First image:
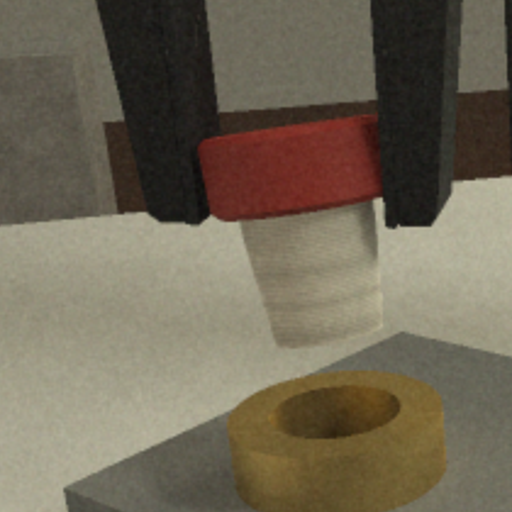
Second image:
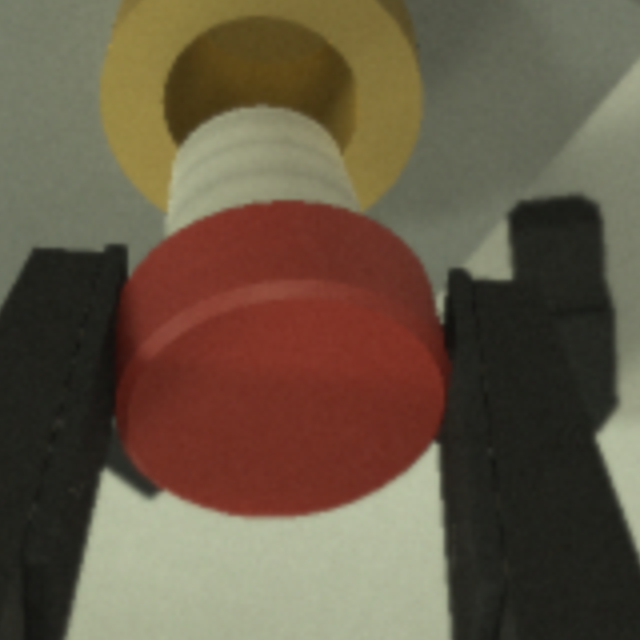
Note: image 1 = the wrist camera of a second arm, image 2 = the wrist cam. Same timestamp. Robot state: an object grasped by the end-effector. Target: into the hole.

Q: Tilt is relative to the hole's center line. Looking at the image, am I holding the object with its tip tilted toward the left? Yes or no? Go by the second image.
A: Yes
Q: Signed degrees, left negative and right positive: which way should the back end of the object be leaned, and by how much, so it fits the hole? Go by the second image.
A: -7°
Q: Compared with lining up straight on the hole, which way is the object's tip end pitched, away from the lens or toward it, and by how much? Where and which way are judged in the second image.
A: Toward the lens, 7°
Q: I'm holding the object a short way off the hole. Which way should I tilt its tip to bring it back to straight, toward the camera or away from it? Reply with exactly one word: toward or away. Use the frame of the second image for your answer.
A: away
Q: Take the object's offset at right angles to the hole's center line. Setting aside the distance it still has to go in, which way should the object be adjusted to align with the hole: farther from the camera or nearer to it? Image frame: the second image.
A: Nearer
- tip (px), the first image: [329, 333]
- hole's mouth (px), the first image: [335, 411]
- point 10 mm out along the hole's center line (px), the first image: [329, 352]
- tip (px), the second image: [257, 176]
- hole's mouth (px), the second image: [261, 106]
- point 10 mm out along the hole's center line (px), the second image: [258, 153]
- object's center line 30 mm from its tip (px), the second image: [285, 395]
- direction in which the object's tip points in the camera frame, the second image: [-0.12, -0.63, 0.77]
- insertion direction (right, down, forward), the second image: [-0.02, -0.52, 0.85]
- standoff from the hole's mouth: 12.7 mm
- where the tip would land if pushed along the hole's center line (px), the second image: [261, 115]
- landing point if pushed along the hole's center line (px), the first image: [337, 408]
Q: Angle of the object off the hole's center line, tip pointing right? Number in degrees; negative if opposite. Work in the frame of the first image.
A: 4
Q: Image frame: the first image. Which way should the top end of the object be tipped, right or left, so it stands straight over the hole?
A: It should be tipped right.
